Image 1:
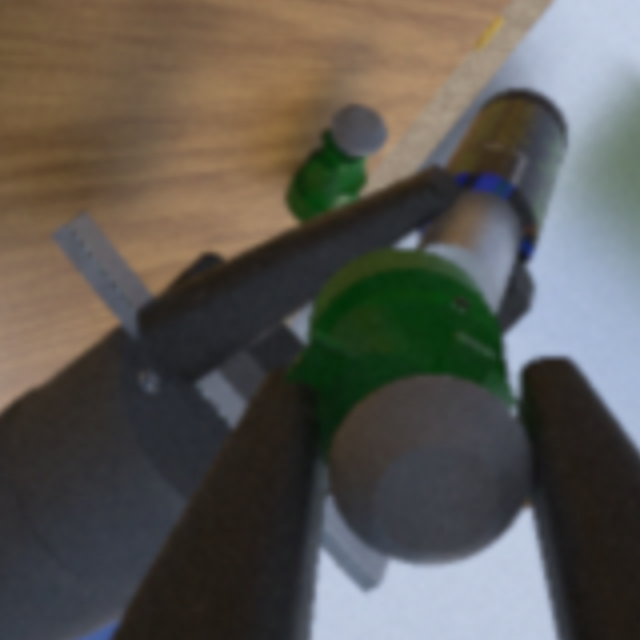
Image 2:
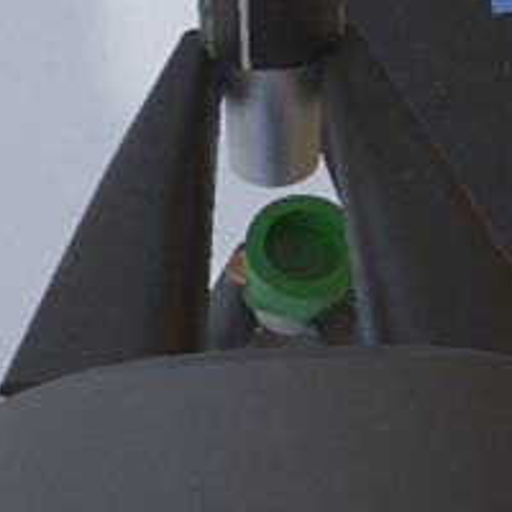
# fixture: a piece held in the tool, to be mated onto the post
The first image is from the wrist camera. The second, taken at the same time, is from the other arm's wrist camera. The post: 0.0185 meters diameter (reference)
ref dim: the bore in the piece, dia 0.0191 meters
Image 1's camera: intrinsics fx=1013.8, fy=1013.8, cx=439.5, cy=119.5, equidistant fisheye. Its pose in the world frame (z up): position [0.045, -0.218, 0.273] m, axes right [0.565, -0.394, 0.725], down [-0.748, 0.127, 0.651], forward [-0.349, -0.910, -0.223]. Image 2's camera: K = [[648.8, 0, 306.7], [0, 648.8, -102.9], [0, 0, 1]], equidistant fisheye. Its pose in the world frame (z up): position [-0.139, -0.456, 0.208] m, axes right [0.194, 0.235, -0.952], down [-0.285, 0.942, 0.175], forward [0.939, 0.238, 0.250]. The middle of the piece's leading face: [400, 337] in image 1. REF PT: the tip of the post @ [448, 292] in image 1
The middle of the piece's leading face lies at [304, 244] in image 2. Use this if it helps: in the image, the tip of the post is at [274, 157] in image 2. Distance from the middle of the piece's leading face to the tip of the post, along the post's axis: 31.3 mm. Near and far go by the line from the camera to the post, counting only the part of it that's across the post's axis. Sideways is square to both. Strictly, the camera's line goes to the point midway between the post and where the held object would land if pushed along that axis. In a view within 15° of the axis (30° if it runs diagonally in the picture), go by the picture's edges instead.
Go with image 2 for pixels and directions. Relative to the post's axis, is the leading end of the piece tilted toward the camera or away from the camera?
toward

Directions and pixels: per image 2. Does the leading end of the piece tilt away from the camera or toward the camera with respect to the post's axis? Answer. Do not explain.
toward

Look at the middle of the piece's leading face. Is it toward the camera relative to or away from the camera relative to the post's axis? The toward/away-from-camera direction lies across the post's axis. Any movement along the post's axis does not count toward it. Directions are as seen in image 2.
away

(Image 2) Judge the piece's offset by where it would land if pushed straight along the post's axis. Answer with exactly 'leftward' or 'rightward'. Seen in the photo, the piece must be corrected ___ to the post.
leftward

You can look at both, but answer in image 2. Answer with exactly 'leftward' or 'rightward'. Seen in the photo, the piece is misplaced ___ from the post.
rightward

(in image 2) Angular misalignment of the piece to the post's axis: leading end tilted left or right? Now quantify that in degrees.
right, 5°
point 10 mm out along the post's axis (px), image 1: [437, 317]
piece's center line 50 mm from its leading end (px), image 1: [435, 494]
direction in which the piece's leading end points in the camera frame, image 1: [-0.11, -0.12, 0.99]
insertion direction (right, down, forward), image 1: [0.21, -0.28, 0.94]
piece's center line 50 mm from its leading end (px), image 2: [289, 304]
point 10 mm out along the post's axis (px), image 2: [275, 193]
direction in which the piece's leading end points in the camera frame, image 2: [0.09, -0.80, -0.60]
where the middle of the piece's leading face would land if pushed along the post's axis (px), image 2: [304, 144]
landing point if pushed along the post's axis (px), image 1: [443, 253]

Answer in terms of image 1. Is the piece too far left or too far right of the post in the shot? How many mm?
Left, 3.8 mm

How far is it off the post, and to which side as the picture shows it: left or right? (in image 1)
3.8 mm to the left

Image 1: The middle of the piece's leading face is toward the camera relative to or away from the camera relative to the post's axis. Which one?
toward

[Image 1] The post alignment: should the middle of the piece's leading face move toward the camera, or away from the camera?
away

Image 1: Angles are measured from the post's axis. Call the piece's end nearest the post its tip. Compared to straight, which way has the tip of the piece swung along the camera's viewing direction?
Away from the camera
